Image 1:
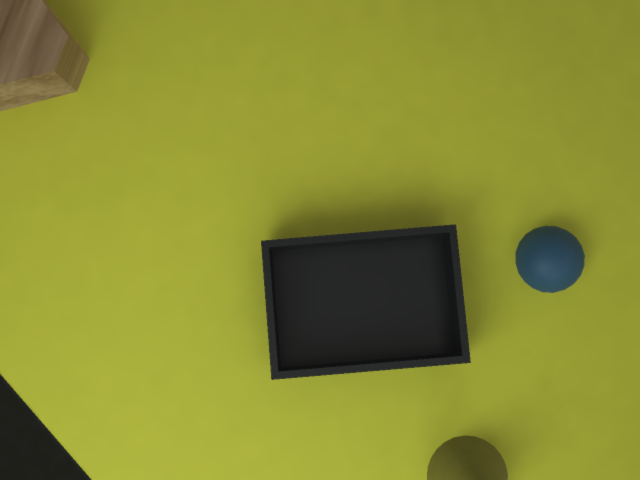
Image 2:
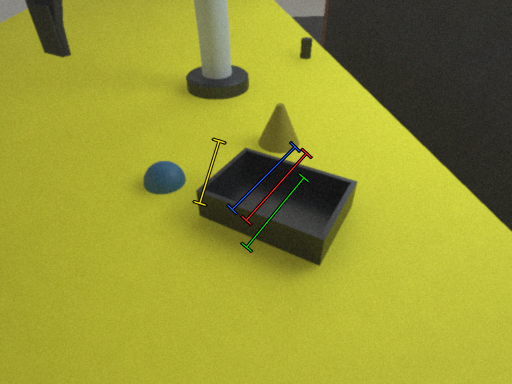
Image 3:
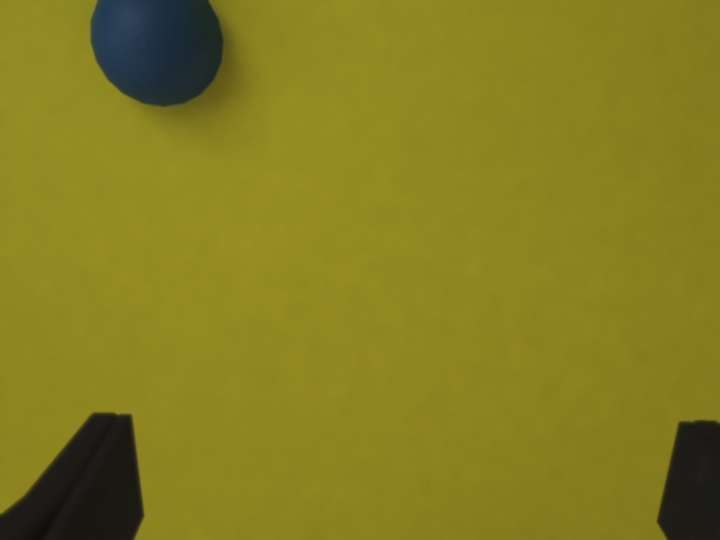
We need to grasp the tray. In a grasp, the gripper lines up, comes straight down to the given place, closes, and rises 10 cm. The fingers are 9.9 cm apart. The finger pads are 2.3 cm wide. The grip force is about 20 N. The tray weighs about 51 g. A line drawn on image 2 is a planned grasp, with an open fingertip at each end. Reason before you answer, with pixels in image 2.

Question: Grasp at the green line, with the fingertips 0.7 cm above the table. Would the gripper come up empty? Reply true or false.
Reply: Open fingertips: [246, 247] and [303, 177]
Way in: clear.
The fingers overlap it by 2.0 cm from their tips.
Width at the pads: 7.3 cm
Once gripped, the pads press on it head-on.
Weight: about 51 g
Center of mass: [277, 202], 0.4 cm horizontally from the middle of where it's gripped
The pads can hold that.
Answer: false
